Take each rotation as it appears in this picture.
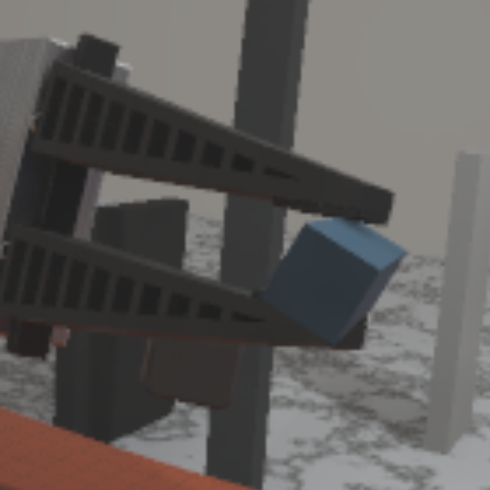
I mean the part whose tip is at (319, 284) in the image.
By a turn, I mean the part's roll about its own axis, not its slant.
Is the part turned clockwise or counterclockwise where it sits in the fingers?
Clockwise
